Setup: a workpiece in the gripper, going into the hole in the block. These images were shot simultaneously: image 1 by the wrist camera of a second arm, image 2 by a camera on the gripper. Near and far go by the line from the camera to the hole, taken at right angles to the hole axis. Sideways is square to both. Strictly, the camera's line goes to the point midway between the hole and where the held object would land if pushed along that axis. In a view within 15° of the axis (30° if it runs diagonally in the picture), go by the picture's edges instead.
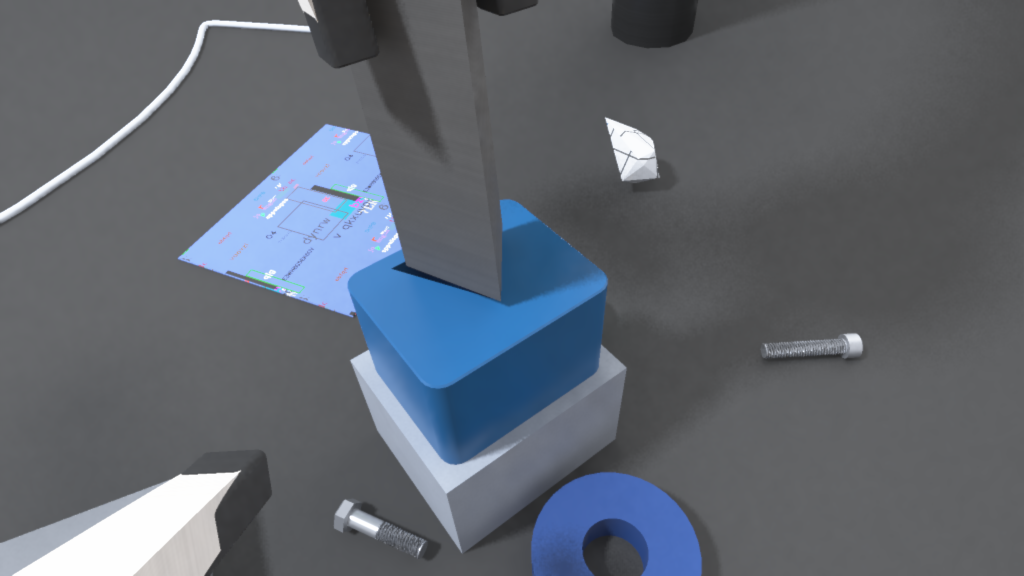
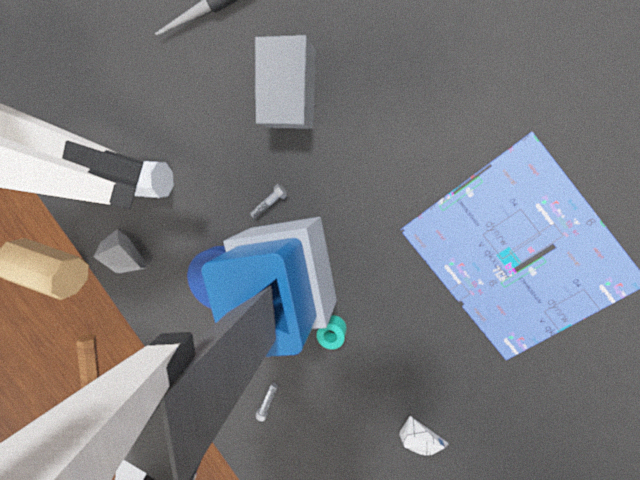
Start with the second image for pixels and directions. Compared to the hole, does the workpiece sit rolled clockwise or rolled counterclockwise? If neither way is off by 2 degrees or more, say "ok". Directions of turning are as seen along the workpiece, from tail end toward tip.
Clockwise
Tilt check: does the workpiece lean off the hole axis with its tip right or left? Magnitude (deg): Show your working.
Tip at [258, 312]
50 mm back along its center line: [210, 366]
If it were straight, that would be at [208, 370]
The difference has a component of 0.1 px right
At about 2.65 px/mm, that's 0.1 / 2.65 = 0.0 mm
Its tail end leans asin(0.0 / 50) = 0° that way
Final answer: 0 degrees
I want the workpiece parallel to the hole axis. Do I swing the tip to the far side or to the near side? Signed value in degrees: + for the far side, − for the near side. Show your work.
Tip at [258, 312]
50 mm back along its center line: [210, 366]
If it were straight, that would be at [208, 370]
The difference has a component of 4.0 px to the near side
At about 2.11 px/mm, that's 4.0 / 2.11 = 1.9 mm
Its tail end leans asin(1.9 / 50) = 2° that way, so its tip points to the far side
Final answer: -2
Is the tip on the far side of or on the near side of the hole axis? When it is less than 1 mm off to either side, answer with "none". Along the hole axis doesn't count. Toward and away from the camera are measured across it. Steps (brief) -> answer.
The second image: tip at [258, 312], hole at [266, 308]
The first image: tip at [470, 264], hole at [458, 261]
Let g be the gap along the axis, d the offset away from the second image's camera, and s the offset to the right in the second image
s ≈ -2.1 mm
In the second image it looks 4.2 mm out along the axis: 0.54 g + 0.84 d + 0.01 s = 4.2
In the first image it looks -1.2 mm out along the axis: 0.72 g - 0.26 d + 0.64 s = -1.2
Solving: g = 1.6 mm, d = 4.0 mm
Final answer: Far side
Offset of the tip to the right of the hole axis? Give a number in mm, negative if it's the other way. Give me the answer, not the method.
-2.1
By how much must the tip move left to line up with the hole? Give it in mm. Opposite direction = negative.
-2.1
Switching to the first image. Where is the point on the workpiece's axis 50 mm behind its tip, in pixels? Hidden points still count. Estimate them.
[440, 93]
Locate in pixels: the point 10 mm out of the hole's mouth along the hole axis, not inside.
[454, 233]
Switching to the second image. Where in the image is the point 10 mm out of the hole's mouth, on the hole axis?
[259, 317]
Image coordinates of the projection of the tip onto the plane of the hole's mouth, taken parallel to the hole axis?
[259, 310]
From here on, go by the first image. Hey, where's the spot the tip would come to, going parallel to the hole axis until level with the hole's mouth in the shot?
[470, 268]
